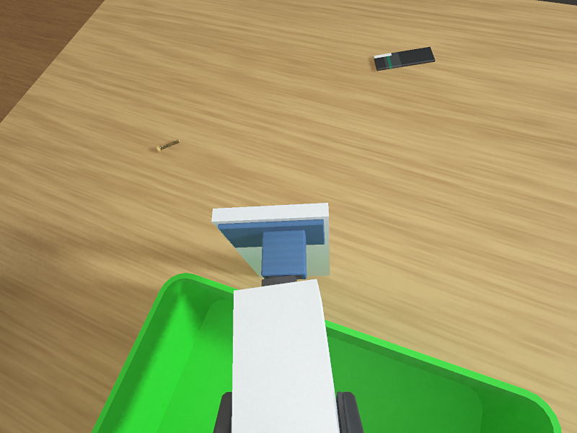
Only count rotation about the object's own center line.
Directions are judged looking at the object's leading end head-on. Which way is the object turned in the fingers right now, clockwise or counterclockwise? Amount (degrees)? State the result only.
9 degrees clockwise

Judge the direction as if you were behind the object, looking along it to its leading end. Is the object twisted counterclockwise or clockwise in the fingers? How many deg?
9 degrees counterclockwise

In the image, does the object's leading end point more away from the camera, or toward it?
Away
